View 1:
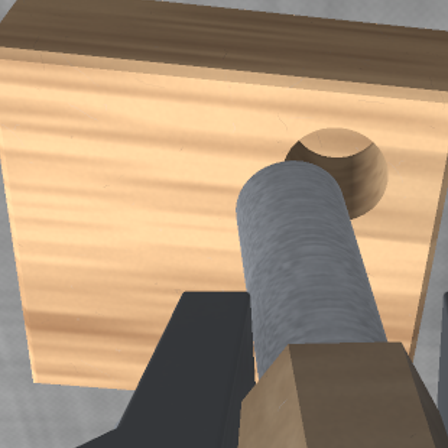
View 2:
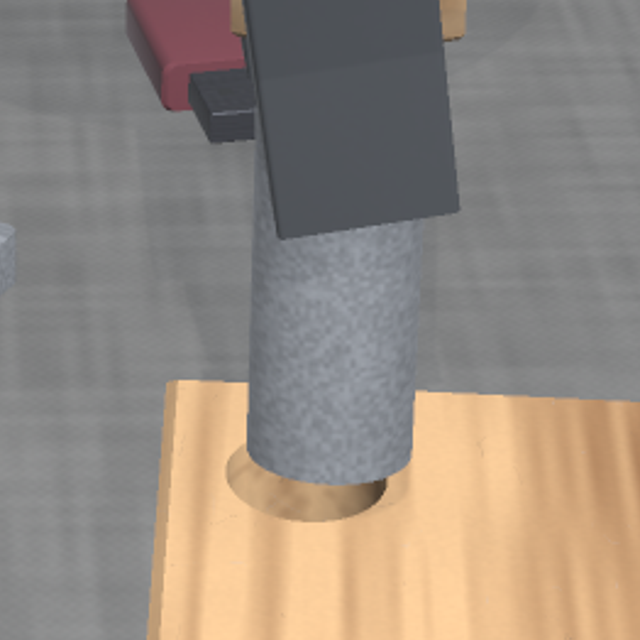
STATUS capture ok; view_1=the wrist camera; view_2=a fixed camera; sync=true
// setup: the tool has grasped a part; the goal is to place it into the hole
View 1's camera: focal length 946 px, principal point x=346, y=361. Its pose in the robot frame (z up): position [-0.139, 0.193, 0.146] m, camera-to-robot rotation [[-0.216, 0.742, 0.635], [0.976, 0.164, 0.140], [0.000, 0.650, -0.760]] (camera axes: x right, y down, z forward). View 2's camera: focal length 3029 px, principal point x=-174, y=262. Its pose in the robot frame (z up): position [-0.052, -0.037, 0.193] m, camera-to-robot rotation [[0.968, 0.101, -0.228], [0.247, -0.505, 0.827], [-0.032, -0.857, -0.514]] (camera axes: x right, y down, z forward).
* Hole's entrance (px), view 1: x=335, y=176
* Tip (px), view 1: x=290, y=209
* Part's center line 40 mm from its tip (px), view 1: x=332, y=401
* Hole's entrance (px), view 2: x=306, y=474
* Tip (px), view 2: x=328, y=449
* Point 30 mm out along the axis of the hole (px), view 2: x=322, y=204
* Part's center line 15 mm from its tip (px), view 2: x=334, y=300
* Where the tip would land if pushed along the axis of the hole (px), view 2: x=324, y=513
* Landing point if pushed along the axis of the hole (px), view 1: x=292, y=183
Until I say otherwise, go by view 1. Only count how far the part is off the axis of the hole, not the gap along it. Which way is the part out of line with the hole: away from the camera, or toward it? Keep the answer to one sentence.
It is out of line away from the camera.
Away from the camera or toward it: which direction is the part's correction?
Toward the camera.
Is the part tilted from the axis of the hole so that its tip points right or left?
Left
